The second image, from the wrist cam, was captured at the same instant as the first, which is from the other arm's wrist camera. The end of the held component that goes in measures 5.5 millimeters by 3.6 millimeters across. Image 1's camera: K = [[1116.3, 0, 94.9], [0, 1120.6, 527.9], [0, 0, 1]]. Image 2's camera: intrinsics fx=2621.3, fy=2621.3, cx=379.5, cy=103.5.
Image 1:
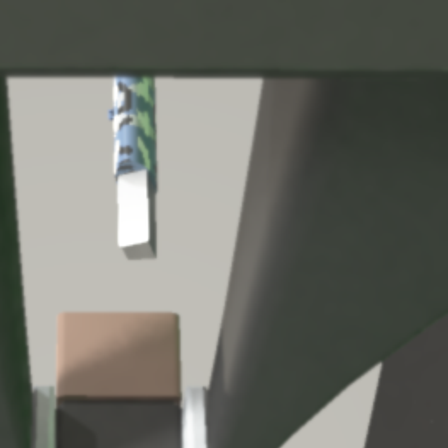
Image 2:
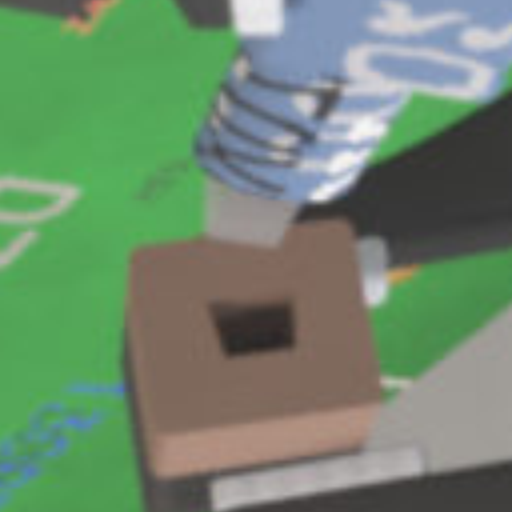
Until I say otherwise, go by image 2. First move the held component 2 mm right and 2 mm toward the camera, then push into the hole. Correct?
No. Tilt the held component's rear end 8° left and 2° toward the camera, pivoting on its tip. Turn it 15° counterclockwise, as seen from its rear end. Then make that move, and slide it straight in.
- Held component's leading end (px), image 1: [138, 251]
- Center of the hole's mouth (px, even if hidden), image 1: [116, 346]
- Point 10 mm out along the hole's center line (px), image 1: [116, 271]
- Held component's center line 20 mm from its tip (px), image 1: [135, 101]
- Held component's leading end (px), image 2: [243, 217]
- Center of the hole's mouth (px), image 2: [255, 324]
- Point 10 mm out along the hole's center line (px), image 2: [266, 273]
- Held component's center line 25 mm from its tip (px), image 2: [335, 50]
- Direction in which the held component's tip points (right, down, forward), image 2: [-0.25, 0.41, 0.88]
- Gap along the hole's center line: 14 mm
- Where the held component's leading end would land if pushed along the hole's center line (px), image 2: [229, 290]
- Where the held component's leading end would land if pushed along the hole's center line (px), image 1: [139, 352]
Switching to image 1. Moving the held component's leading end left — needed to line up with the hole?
Yes
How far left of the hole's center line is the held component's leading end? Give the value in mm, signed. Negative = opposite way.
-3
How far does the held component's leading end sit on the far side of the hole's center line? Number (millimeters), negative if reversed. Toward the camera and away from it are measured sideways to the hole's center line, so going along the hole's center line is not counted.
+1
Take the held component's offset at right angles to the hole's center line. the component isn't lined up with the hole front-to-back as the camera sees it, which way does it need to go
forward, toward the camera
